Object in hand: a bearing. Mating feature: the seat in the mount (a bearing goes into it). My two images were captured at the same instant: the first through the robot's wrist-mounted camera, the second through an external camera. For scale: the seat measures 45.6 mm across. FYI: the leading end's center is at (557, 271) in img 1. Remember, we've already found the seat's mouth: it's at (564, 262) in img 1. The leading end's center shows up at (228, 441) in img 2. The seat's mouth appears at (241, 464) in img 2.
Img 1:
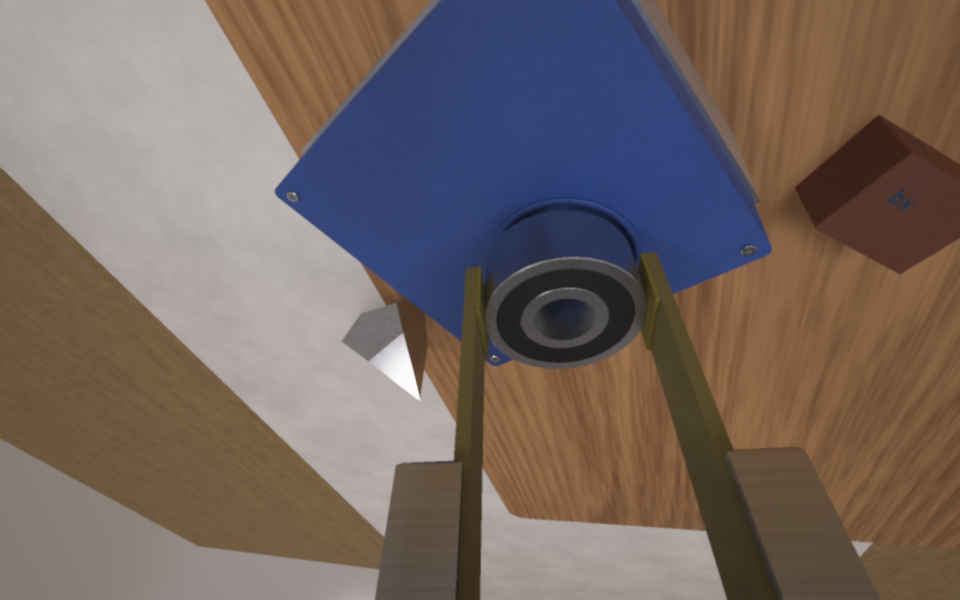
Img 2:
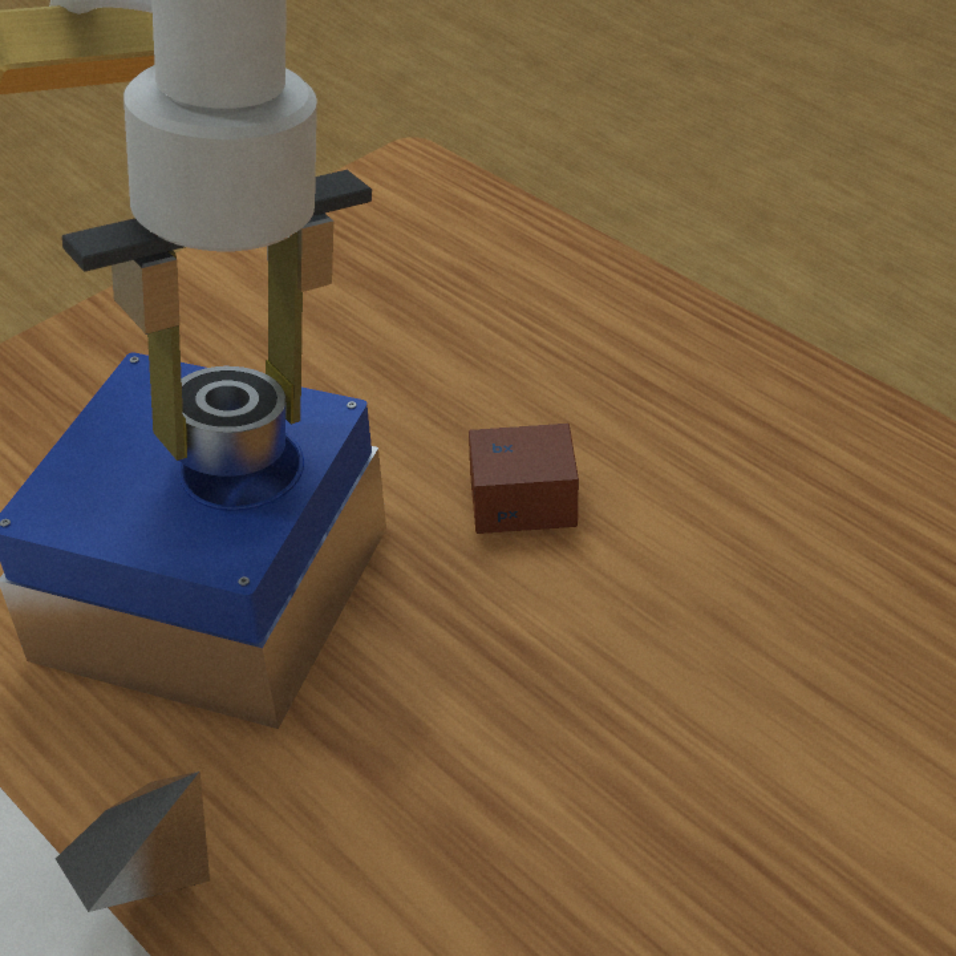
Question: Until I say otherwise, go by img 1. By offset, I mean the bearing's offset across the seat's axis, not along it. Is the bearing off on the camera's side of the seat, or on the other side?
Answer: the camera's side
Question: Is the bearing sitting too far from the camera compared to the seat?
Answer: No
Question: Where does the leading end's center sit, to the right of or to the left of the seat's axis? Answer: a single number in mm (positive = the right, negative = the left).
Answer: -2.0
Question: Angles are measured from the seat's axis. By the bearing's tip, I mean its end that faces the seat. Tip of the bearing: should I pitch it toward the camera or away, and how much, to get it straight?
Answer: Toward, 2°
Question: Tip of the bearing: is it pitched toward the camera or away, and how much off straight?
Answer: Away, 2°
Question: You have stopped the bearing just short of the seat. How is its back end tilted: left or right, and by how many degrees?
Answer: Right, 9°
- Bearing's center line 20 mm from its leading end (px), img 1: (564, 318)
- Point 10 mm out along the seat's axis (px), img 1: (563, 283)
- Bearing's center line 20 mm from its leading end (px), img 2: (227, 399)
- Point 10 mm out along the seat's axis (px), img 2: (238, 446)
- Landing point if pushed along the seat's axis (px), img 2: (231, 459)
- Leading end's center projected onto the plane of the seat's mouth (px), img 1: (559, 250)
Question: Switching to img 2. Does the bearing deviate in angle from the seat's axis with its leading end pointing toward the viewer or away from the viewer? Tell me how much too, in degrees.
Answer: Toward, 4 degrees
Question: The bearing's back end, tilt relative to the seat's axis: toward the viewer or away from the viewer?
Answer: Away
